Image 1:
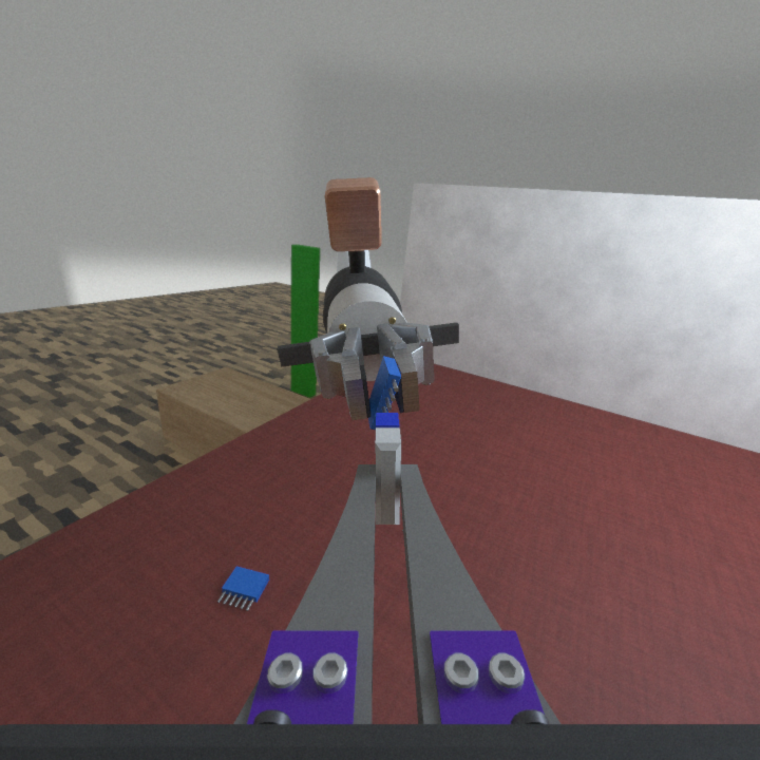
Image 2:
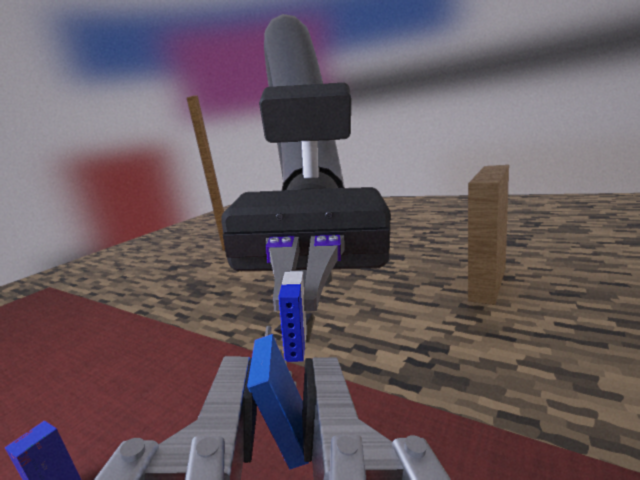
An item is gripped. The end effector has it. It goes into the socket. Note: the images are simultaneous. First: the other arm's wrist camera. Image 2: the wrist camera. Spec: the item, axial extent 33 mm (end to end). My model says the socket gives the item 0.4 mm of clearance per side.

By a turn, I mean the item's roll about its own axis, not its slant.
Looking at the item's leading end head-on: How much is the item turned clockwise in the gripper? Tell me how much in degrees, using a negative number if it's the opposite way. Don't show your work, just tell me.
23
